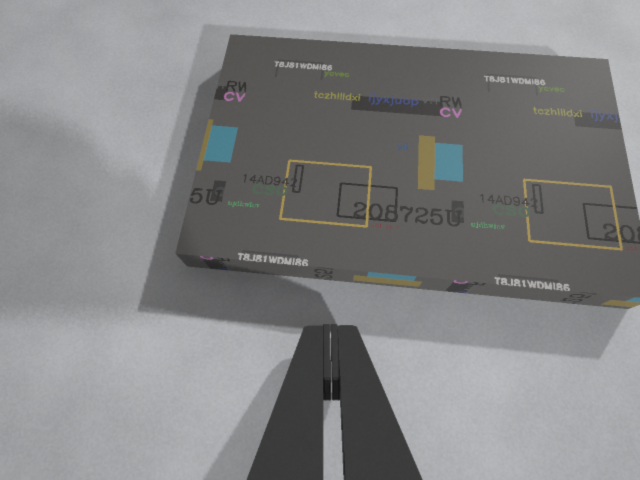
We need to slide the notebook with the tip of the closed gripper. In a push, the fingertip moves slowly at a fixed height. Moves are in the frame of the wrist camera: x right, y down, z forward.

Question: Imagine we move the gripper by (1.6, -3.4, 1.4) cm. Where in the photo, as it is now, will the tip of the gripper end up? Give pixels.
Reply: (381, 211)

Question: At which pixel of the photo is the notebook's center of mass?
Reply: (408, 157)

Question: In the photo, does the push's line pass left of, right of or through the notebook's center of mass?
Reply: Through it

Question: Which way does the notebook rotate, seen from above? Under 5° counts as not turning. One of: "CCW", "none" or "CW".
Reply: none
